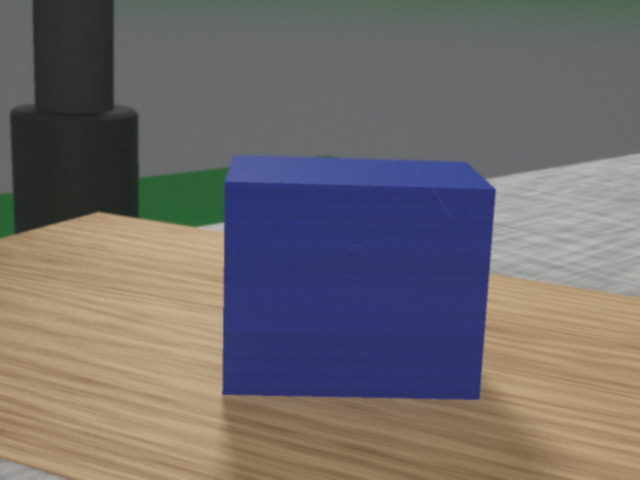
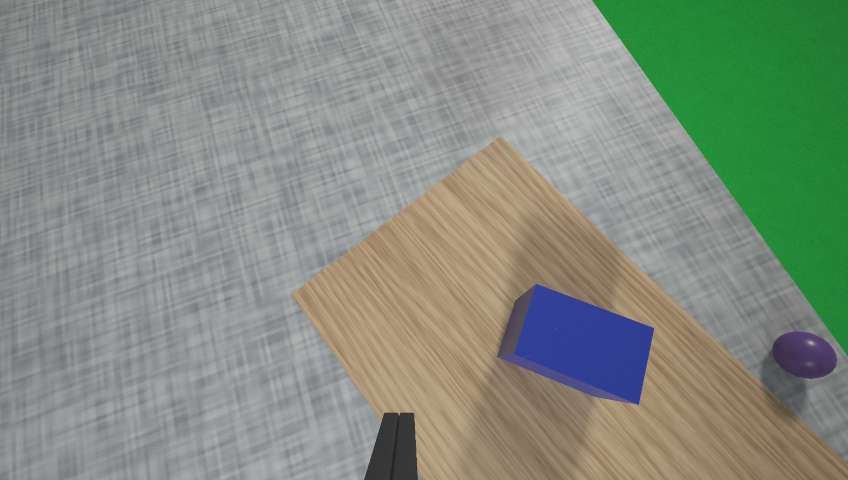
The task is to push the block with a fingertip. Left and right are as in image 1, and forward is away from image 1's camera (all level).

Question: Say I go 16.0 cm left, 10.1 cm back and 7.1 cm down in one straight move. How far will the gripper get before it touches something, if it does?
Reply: All the way
